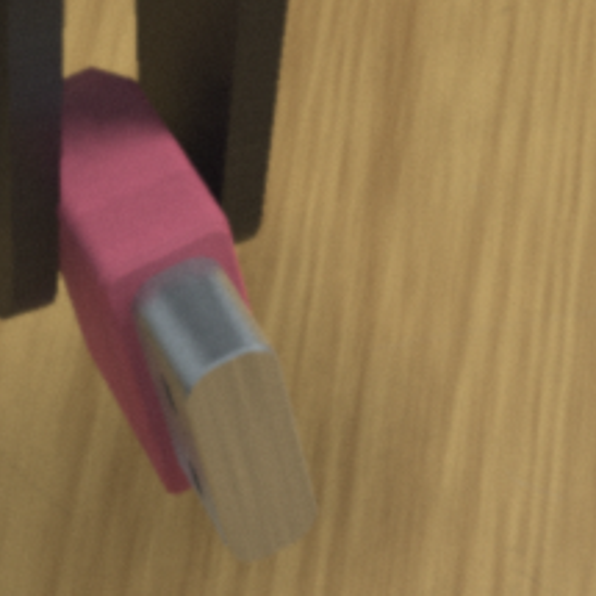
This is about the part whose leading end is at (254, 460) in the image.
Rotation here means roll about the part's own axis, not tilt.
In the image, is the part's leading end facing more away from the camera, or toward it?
toward
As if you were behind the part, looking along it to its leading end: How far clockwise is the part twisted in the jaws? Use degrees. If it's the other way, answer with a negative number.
+12
